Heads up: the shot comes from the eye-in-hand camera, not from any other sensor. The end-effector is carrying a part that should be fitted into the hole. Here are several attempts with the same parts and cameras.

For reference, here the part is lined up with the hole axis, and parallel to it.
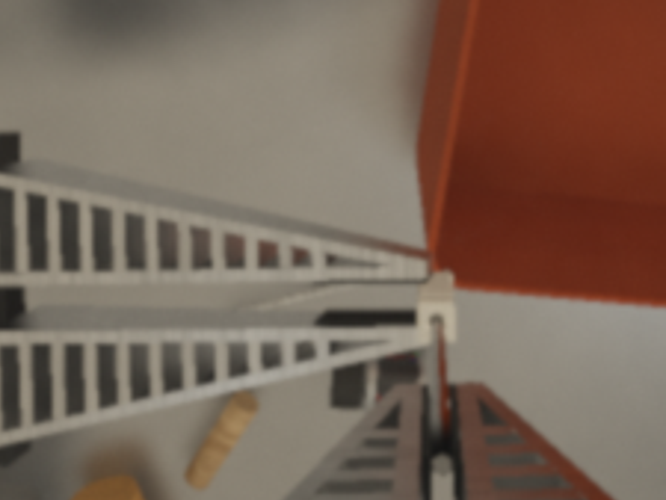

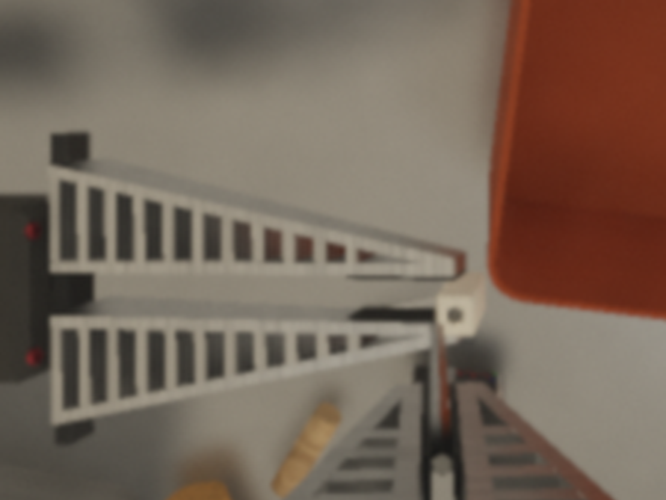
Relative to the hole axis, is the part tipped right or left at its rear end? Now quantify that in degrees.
8 deg right

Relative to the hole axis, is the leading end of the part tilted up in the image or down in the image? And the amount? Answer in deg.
2 deg up

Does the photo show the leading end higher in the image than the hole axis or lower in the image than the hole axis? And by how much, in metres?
0.0007 m lower

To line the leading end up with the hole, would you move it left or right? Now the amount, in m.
0.0027 m right

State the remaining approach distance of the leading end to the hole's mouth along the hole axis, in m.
Hard to tell from nearly end-on: probably 0.0050 to 0.0300 m. A look from the side would settle it.

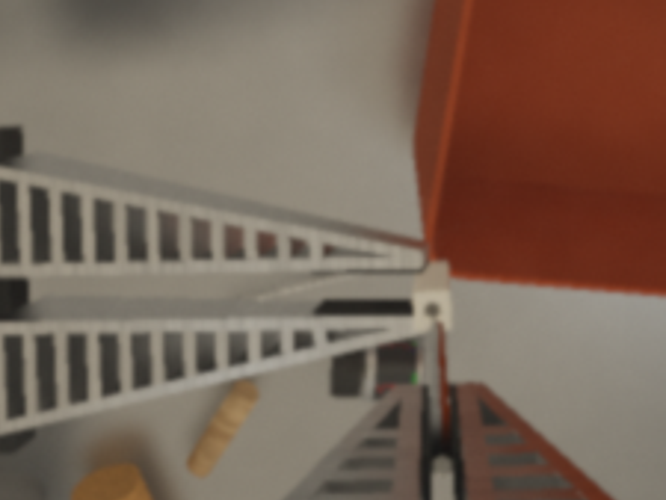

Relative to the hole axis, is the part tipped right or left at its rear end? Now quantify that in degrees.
0 deg

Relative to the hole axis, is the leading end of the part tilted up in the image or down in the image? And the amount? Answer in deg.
0 deg

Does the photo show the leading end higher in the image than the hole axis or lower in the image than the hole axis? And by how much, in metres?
0.0007 m lower

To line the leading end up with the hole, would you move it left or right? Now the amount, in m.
0.0010 m left

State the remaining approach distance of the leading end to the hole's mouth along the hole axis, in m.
Hard to tell from nearly end-on: probably 0.0050 to 0.0310 m. A look from the side would settle it.

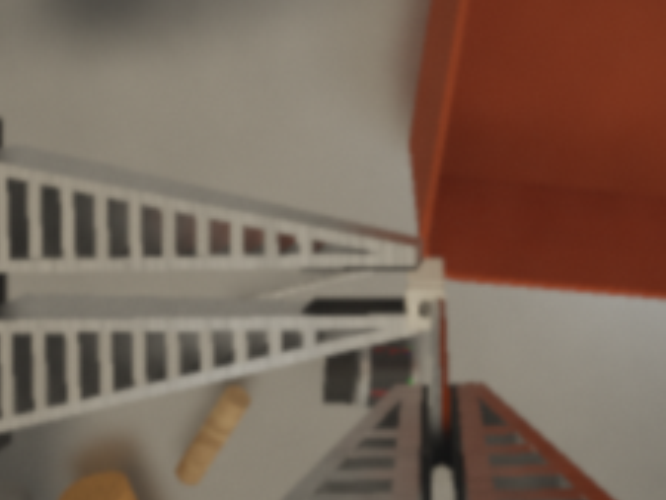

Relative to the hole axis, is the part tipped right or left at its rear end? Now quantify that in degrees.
0 deg

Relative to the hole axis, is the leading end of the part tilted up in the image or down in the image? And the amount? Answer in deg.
6 deg up

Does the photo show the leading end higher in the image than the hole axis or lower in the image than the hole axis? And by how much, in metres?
0.0012 m higher

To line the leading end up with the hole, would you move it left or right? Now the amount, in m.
0.0027 m left

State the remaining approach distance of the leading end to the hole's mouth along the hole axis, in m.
Hard to tell from nearly end-on: probably 0.0000 to 0.0190 m. A look from the side would settle it.
